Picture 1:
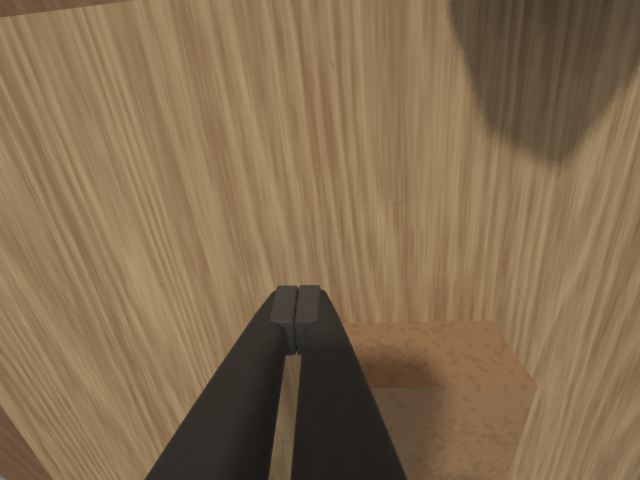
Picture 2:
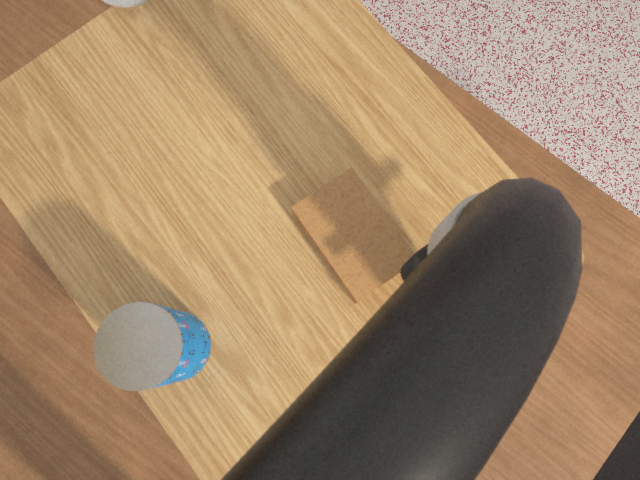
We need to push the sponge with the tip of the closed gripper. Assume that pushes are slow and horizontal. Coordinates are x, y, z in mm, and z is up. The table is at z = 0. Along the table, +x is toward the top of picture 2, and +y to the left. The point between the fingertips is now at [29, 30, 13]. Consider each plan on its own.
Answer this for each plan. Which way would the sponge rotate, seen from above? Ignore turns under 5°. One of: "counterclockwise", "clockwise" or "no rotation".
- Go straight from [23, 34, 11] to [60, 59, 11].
counterclockwise
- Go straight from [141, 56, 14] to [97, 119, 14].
counterclockwise
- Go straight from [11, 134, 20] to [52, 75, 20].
counterclockwise
